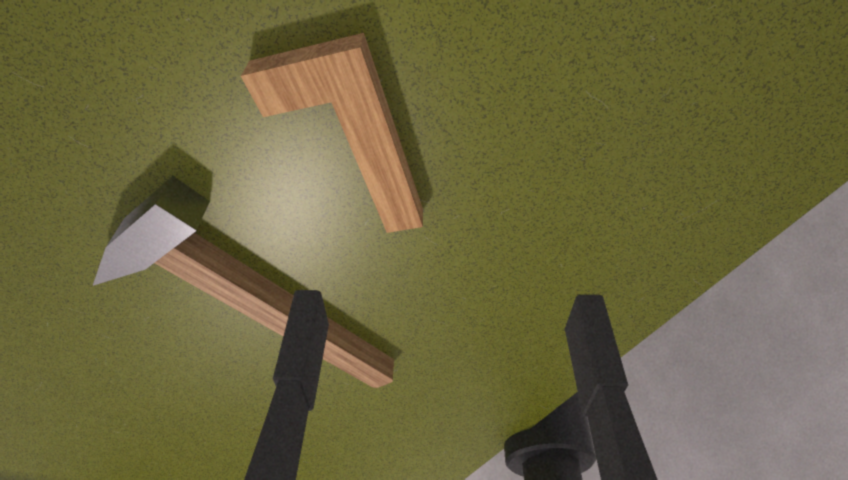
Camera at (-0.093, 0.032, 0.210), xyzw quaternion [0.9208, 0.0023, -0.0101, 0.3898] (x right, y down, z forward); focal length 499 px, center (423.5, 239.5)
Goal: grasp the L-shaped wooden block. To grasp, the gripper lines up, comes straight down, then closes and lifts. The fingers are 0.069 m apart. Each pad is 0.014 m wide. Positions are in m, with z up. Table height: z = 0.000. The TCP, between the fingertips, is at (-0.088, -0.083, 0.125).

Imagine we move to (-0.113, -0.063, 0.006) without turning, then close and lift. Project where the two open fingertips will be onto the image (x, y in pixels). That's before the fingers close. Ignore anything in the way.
(304, 48) and (467, 50)

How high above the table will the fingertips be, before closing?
0.006 m

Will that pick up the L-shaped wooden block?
No.

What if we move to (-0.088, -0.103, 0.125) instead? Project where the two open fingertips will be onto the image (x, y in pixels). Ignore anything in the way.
(334, 345) and (556, 349)

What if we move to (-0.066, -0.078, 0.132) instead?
(401, 315) and (662, 320)

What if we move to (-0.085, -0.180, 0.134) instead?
(364, 464) and (532, 468)

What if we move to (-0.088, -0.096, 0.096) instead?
(344, 260) and (546, 263)
